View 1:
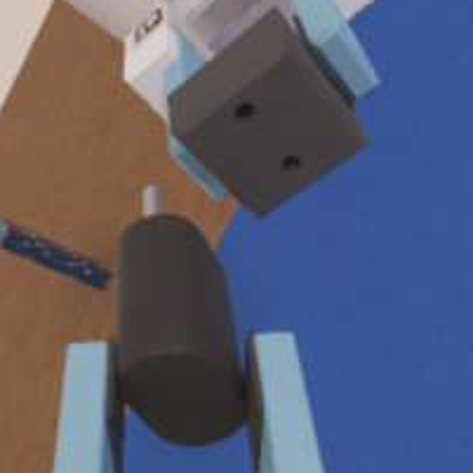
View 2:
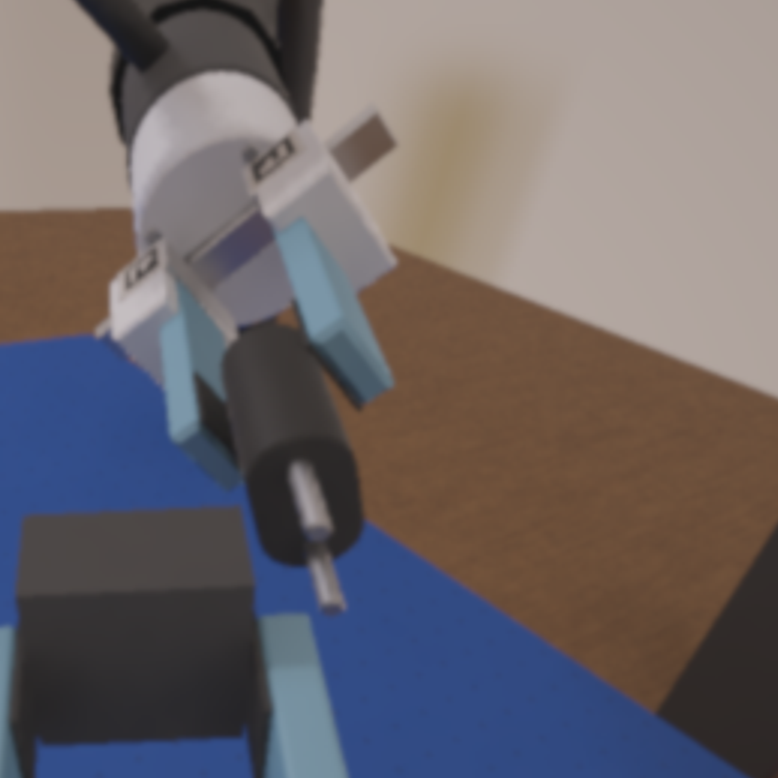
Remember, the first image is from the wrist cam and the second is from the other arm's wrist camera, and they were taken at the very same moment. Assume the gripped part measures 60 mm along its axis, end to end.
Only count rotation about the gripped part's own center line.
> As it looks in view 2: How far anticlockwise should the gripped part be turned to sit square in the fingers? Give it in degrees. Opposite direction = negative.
24.8
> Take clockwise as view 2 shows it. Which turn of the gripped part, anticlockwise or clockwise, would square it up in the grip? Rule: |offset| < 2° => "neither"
anticlockwise
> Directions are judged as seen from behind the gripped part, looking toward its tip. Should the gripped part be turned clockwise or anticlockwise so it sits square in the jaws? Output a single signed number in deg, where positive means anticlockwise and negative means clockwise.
-24.8
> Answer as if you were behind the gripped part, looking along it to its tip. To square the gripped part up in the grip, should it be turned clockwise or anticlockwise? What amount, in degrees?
clockwise, 24.8°
